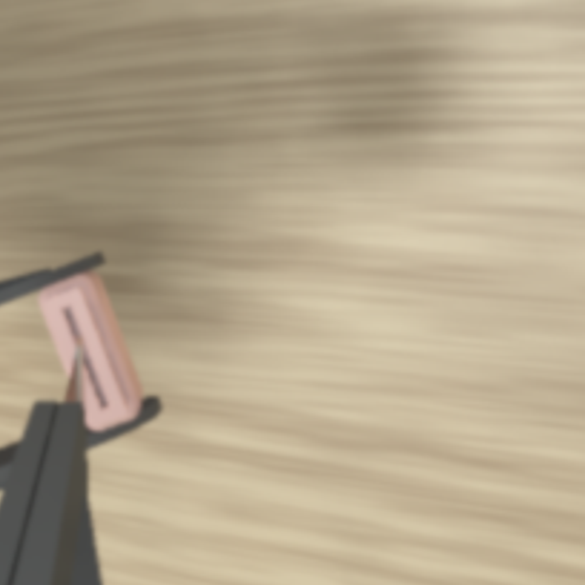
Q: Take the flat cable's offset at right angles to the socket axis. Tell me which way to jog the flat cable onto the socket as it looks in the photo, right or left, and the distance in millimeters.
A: Left, 1 millimeter
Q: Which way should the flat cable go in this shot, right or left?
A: It should go left.
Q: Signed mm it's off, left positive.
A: -1 mm
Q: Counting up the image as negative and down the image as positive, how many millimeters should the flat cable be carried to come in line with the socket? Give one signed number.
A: -2 mm
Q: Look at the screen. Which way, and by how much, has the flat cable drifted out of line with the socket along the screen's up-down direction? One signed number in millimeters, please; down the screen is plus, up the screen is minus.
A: +2 mm
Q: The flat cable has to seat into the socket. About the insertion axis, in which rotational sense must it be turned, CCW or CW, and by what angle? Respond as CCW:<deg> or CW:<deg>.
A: CCW:21.4
